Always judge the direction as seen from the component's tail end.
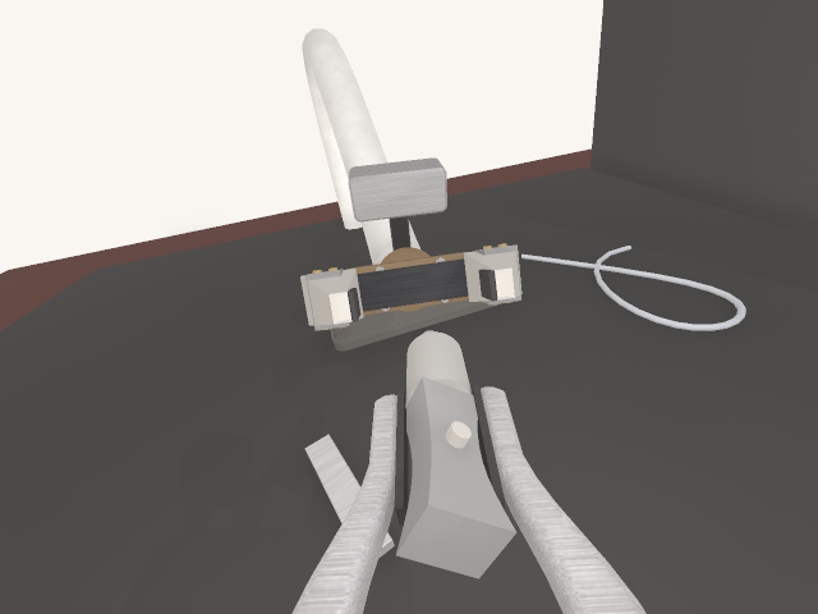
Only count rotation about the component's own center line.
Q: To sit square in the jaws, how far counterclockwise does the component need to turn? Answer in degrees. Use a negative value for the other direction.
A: 29
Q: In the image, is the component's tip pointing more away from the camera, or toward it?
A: Away
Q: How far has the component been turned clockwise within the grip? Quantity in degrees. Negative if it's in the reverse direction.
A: 29
